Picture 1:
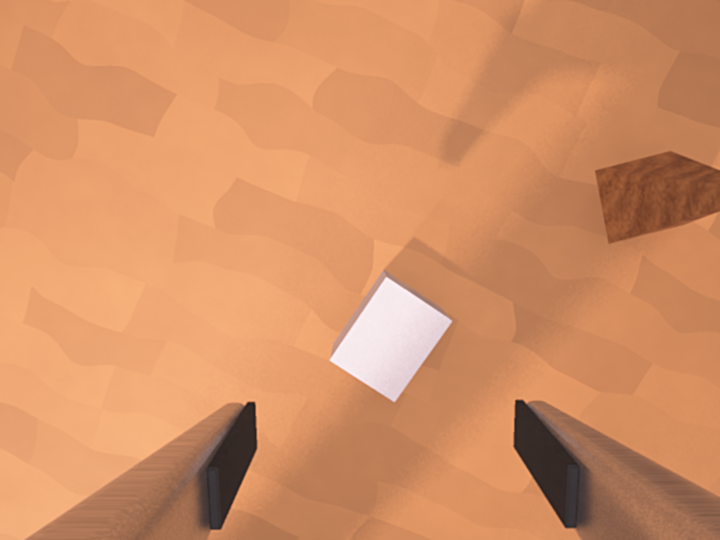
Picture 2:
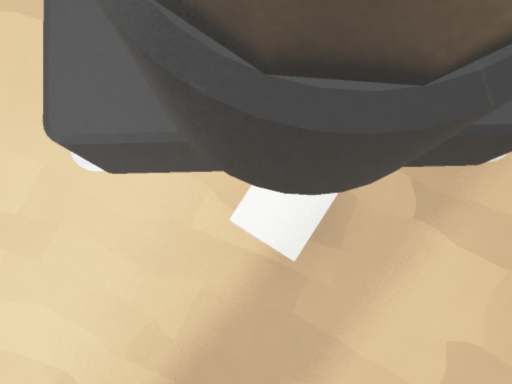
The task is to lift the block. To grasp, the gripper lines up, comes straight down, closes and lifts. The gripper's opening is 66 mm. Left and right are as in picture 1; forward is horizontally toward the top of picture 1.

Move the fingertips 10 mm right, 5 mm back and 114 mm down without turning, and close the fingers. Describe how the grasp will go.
It's held firmly, and lifts cleanly.
